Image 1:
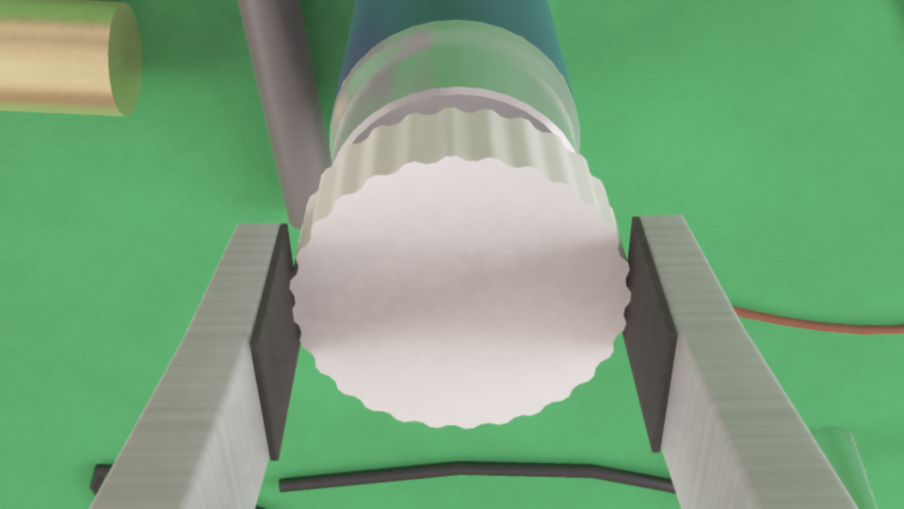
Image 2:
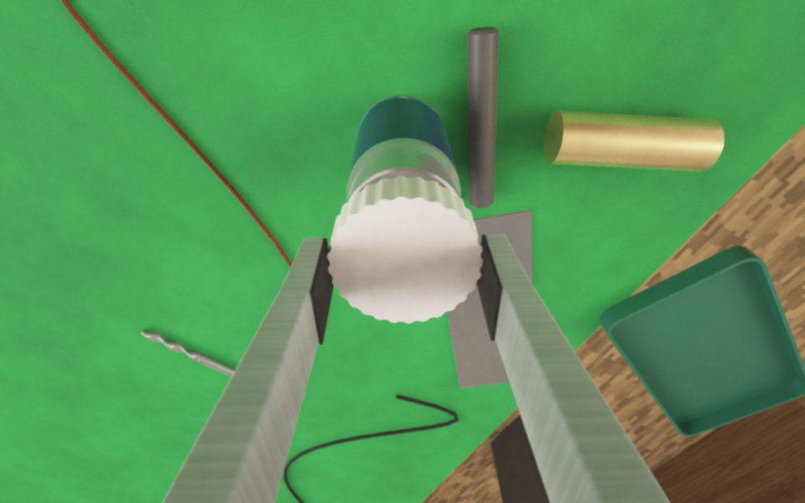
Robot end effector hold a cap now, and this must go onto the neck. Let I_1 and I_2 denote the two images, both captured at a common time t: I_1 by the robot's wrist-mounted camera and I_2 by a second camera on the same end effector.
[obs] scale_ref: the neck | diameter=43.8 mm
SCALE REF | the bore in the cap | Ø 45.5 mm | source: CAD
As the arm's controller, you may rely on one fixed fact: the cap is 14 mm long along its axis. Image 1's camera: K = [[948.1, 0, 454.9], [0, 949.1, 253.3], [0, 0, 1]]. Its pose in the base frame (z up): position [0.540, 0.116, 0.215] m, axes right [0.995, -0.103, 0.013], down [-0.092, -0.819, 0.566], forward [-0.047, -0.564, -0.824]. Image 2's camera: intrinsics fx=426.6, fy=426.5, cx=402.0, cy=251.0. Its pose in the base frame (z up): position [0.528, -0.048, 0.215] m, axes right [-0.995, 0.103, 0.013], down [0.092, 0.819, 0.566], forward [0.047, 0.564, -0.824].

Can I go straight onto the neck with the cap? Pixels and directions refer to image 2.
Yes. It's lined up and straight, so slide it straight on.
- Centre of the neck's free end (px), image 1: (456, 209)
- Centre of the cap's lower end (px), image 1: (458, 250)
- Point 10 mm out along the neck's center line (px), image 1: (457, 242)
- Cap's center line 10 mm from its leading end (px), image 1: (460, 288)
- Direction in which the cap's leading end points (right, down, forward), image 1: [-0.02, -0.57, 0.82]
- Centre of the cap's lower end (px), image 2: (404, 241)
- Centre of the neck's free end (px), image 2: (404, 224)
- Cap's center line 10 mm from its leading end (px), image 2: (405, 258)
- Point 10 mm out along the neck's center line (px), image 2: (405, 238)
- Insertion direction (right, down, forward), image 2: [-0.01, -0.57, 0.82]
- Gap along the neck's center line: 12.1 mm
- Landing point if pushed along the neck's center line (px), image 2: (404, 223)
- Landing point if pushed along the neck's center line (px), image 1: (457, 209)
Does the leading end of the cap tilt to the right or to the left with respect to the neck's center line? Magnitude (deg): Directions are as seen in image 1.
0°
